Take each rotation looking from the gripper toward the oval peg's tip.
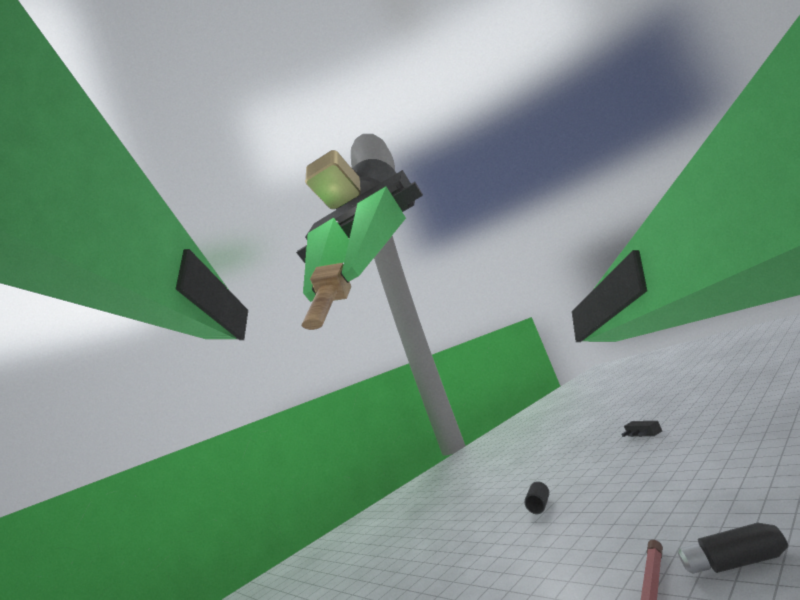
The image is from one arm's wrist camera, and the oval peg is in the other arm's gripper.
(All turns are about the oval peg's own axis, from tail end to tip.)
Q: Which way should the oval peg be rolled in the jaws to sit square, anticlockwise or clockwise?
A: clockwise

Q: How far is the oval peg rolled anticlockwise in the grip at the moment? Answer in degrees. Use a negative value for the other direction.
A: 18
